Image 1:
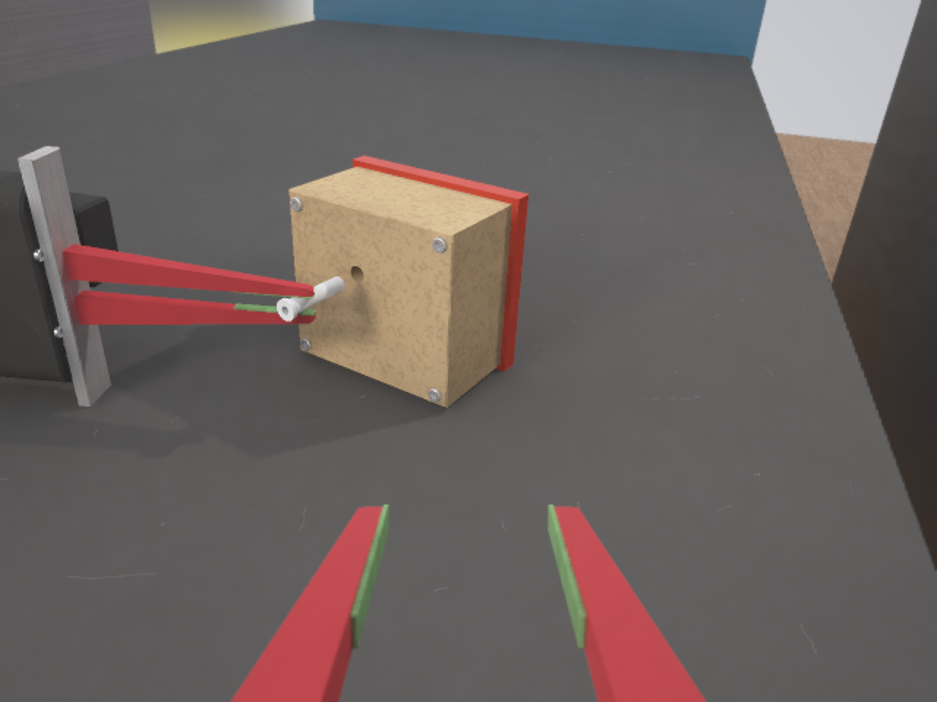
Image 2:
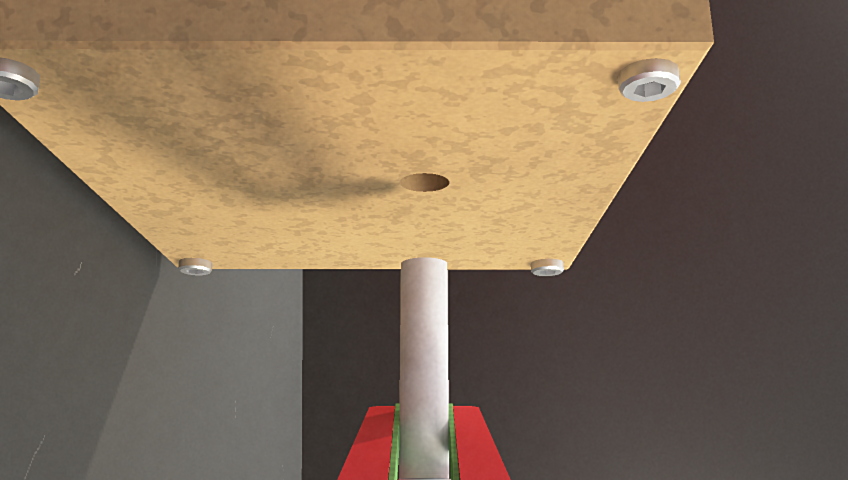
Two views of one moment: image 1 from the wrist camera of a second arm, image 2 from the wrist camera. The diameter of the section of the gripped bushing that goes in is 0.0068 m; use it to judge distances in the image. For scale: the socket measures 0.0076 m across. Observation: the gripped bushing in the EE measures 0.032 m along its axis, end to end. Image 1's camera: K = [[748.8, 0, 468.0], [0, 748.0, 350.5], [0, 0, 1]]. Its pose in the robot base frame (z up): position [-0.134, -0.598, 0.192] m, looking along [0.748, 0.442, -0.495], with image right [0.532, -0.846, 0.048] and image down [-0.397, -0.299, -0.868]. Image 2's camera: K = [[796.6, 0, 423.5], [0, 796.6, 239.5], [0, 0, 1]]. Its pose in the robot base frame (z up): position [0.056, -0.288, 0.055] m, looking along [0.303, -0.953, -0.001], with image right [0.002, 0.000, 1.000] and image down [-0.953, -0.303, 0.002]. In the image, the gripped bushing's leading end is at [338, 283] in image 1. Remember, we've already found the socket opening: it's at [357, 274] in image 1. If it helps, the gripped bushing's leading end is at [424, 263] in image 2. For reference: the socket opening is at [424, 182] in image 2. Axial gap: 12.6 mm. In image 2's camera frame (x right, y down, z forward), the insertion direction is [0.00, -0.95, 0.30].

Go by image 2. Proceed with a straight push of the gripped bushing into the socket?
Yes. It's lined up and straight, so guide it straight in.
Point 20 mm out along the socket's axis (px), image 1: [326, 289]
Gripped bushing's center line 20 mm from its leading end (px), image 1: [306, 299]
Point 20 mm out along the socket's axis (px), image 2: [424, 312]
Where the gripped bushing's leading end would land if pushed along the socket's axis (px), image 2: [424, 183]
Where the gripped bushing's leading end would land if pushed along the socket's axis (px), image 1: [357, 274]
